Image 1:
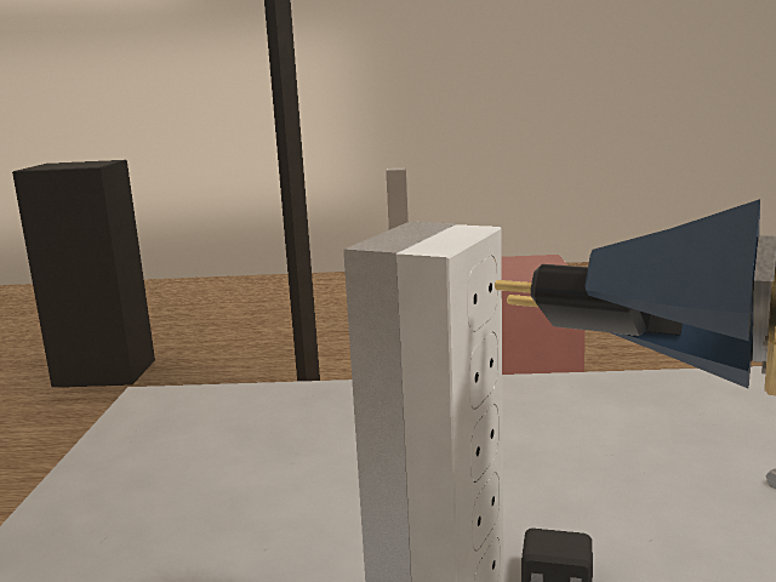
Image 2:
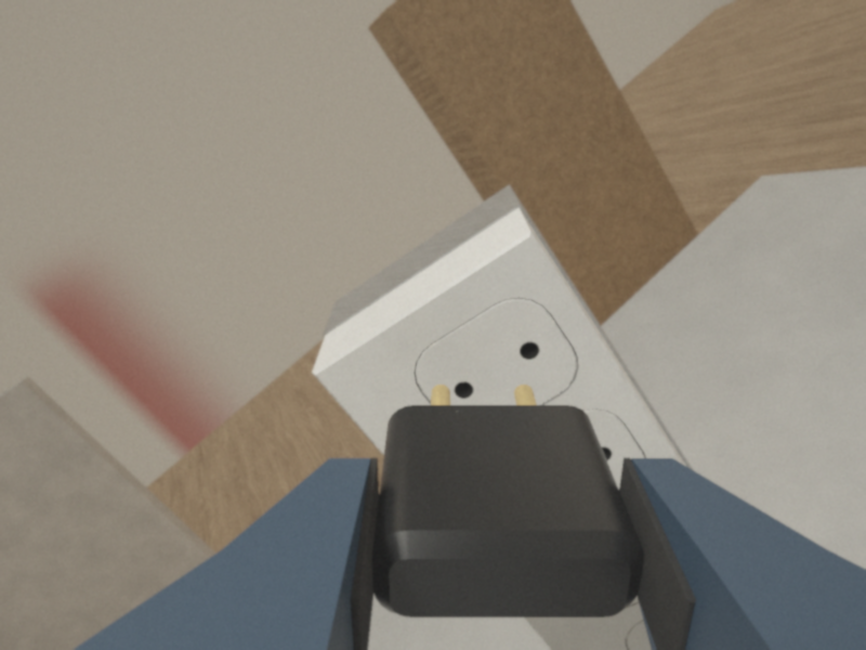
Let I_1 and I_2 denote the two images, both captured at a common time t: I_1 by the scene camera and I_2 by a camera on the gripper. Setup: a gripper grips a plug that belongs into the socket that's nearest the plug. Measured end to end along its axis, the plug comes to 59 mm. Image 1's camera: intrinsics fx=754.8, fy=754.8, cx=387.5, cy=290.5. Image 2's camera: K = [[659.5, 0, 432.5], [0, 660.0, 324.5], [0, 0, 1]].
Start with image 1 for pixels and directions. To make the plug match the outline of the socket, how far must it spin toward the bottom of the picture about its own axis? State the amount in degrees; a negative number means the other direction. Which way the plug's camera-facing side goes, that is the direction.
35
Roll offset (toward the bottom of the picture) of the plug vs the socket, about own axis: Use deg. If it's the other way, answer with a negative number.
-35
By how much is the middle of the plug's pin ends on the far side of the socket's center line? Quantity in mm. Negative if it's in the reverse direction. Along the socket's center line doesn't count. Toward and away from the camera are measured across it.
-4.0
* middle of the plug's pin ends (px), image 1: (502, 292)
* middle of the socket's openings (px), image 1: (483, 293)
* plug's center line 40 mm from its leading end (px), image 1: (595, 300)
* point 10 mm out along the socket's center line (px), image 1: (504, 295)
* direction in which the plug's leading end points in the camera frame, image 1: [-0.89, -0.08, 0.46]
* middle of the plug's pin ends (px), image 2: (481, 391)
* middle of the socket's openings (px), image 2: (496, 370)
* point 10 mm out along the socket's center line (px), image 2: (500, 390)
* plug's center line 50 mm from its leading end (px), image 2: (503, 545)
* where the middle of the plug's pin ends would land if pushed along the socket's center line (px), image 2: (479, 371)
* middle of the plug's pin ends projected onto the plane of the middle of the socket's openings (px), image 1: (480, 290)
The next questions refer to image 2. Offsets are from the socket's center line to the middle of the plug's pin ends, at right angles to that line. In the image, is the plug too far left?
Yes
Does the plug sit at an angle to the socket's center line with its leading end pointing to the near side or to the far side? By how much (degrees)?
0 deg
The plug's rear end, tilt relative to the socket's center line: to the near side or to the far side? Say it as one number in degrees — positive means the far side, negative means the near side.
0
